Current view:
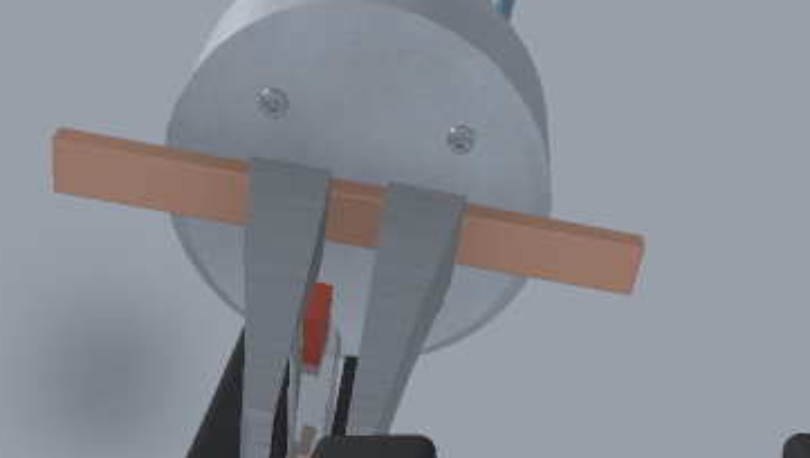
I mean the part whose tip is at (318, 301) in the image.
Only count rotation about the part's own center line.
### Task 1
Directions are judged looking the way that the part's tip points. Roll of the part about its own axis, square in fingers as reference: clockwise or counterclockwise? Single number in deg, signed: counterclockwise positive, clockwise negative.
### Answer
6
